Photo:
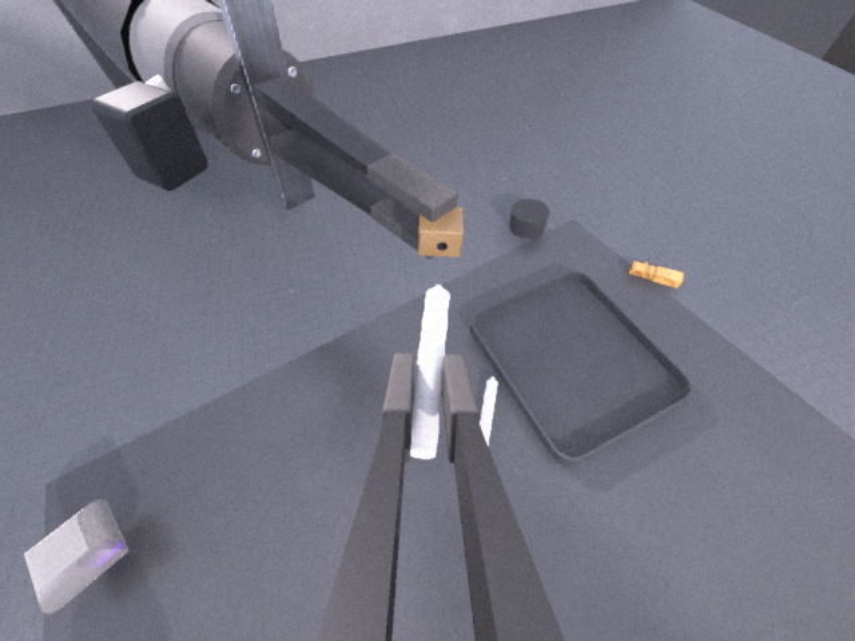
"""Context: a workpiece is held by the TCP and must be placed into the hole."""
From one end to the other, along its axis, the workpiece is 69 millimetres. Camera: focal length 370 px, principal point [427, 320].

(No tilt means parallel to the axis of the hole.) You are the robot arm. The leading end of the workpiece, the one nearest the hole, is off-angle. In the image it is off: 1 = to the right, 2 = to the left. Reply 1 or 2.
1
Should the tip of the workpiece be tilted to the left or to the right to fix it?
The tip should be tilted to the left.
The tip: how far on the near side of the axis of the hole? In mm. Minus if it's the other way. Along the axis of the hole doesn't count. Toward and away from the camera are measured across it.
-10.4
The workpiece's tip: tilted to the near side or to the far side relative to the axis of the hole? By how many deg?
far side, 1°
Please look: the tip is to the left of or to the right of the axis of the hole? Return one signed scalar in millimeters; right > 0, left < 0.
-1.8
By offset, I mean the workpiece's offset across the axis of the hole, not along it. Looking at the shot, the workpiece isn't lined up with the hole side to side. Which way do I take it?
Right
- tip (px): [438, 287]
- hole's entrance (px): [442, 246]
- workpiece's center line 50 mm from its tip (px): [426, 398]
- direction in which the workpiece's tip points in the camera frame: [0.10, -0.80, 0.59]
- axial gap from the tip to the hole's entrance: 13.3 mm
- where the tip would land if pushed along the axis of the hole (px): [438, 264]
